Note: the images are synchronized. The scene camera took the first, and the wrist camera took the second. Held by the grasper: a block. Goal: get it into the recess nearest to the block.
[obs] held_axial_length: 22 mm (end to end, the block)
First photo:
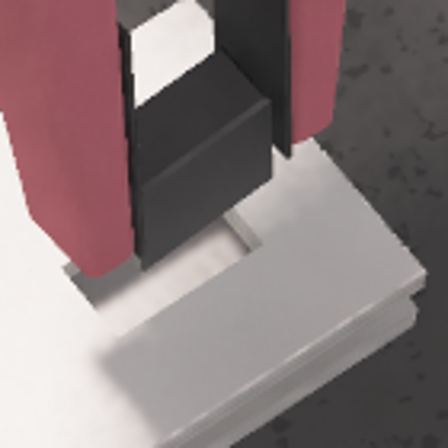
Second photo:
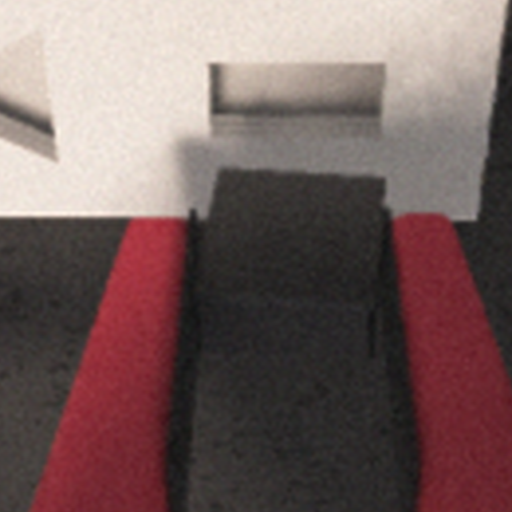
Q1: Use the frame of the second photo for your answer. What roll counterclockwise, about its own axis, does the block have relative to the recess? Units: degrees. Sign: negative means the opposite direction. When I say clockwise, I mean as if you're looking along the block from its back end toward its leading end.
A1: 1
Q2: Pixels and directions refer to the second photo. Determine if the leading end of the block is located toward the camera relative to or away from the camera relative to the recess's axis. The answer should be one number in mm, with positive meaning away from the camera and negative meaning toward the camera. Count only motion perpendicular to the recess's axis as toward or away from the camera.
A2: 1.8
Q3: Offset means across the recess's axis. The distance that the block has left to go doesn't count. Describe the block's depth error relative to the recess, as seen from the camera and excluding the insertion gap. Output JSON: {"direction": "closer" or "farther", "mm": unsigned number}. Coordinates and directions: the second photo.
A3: {"direction": "farther", "mm": 1.8}
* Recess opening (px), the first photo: (162, 255)
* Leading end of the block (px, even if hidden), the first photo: (183, 200)
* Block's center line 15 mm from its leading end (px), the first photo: (180, 145)
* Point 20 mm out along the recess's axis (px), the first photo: (172, 176)
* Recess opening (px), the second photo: (296, 101)
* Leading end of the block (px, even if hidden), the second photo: (302, 198)
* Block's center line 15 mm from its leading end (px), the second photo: (289, 287)
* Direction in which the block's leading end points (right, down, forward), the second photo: [0.09, -0.70, 0.71]
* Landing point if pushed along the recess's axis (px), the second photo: (300, 113)
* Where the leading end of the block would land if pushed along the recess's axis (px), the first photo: (175, 264)
